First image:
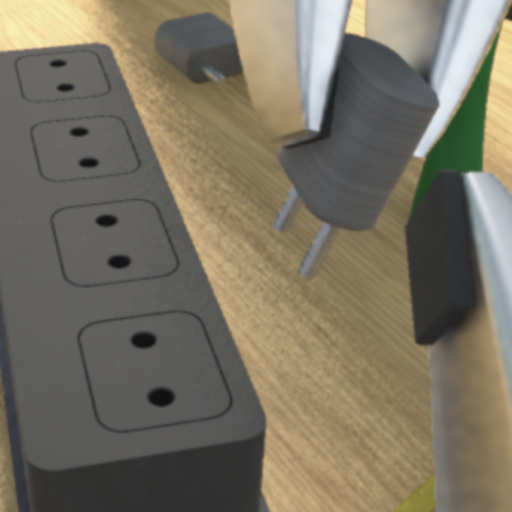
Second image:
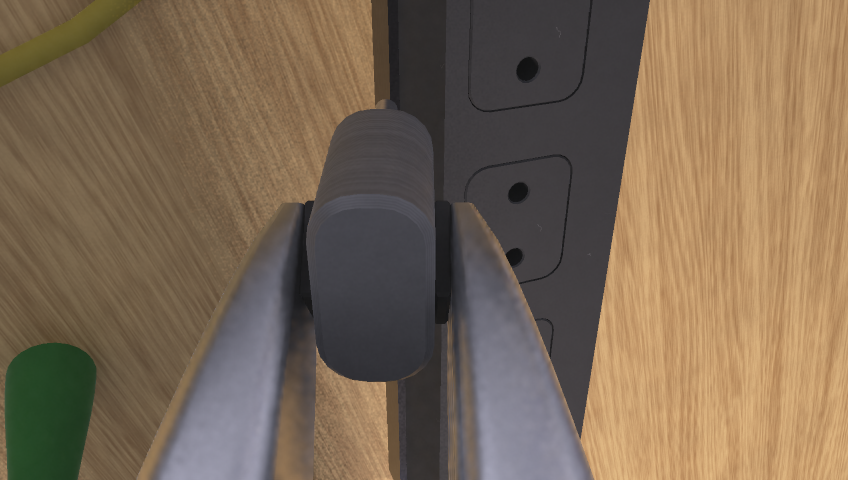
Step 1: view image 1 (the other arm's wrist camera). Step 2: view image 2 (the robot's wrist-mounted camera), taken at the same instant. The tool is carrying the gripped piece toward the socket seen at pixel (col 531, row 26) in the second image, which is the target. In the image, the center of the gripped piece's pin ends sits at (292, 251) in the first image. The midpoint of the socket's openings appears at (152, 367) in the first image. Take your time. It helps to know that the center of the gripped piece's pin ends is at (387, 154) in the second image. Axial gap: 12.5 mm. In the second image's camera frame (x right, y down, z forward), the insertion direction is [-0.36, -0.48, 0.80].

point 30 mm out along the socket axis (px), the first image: (151, 256)
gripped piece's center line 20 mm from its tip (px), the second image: (382, 201)
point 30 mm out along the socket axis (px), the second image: (610, 66)
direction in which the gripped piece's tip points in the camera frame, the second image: [0.00, -0.52, 0.85]
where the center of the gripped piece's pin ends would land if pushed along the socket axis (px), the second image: (369, 131)
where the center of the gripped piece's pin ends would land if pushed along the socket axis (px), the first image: (289, 293)
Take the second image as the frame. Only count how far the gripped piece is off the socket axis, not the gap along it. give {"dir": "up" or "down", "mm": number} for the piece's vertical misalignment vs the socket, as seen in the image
{"dir": "down", "mm": 18.6}
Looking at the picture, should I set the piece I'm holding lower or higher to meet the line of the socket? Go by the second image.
higher
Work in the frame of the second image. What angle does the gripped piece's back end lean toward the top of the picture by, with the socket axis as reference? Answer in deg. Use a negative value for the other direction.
0
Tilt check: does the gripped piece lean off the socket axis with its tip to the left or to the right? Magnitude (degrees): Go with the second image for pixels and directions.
21° right
